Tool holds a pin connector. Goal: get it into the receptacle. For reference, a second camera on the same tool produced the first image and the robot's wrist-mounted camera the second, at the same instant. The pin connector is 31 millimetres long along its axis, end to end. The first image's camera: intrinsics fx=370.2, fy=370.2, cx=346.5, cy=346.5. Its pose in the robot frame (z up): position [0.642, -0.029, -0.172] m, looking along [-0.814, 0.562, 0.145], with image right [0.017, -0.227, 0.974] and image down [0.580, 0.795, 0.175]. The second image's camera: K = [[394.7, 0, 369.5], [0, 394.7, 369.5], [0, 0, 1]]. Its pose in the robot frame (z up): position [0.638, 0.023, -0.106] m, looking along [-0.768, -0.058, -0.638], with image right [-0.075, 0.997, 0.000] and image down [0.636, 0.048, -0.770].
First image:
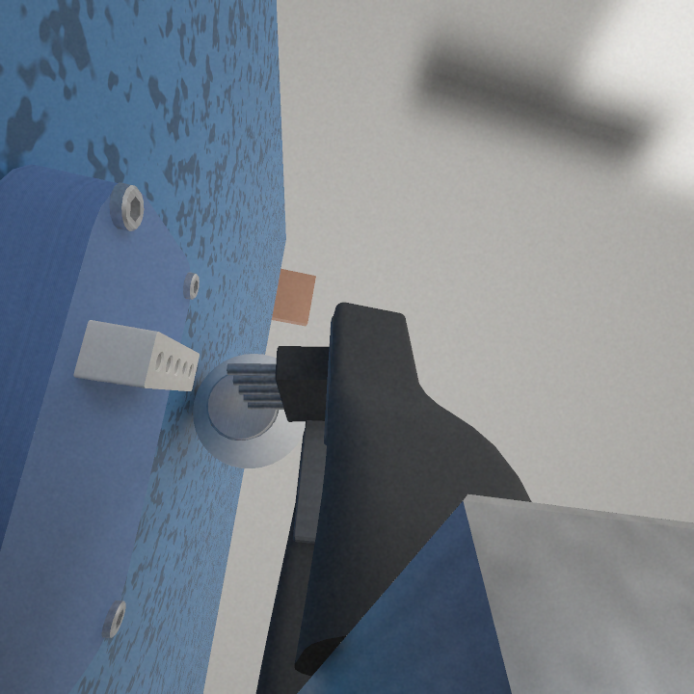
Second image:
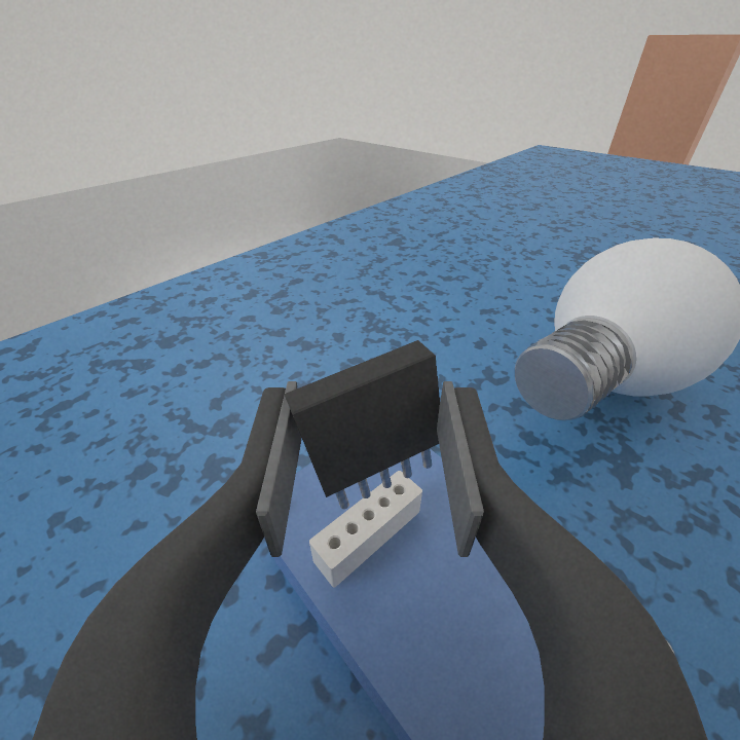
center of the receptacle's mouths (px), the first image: (177, 367)
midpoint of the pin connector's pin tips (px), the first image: (239, 389)
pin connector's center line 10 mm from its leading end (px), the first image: (290, 389)
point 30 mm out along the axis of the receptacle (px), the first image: (337, 392)
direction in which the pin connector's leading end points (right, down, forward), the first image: [-1.00, -0.01, -0.07]
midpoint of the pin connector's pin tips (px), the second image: (387, 484)
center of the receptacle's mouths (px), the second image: (368, 514)
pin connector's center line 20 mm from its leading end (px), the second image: (371, 419)
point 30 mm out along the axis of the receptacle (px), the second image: (368, 428)
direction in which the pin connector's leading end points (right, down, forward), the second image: [0.18, 0.79, 0.59]
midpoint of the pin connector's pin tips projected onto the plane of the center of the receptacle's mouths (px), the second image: (385, 512)
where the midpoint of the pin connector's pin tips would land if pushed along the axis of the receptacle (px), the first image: (180, 380)

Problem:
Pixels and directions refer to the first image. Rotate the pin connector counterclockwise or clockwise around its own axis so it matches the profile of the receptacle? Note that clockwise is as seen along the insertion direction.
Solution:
counterclockwise

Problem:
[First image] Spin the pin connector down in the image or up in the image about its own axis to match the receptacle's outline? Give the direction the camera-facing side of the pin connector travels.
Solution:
down

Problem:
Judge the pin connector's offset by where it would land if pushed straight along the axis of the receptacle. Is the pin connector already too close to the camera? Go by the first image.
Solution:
No

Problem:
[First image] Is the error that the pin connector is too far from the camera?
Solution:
Yes

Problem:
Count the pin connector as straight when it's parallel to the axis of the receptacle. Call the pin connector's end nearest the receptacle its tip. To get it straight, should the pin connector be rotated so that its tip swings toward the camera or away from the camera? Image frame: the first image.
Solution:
Toward the camera

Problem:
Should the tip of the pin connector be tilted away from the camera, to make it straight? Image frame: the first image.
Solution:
No

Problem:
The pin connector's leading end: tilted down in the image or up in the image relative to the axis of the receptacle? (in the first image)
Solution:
down

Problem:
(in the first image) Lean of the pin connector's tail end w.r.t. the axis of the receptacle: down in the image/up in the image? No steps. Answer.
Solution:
up

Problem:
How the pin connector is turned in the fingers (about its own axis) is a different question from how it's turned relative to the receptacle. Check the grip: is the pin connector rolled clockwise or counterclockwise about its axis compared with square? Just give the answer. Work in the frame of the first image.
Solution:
counterclockwise

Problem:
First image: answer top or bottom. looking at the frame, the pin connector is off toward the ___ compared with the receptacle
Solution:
bottom

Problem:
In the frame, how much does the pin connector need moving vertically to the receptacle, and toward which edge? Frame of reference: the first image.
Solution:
2.3 mm, toward the top edge

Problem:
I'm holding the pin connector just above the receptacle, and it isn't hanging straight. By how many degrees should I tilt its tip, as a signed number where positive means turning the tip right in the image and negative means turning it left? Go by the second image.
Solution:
-10°
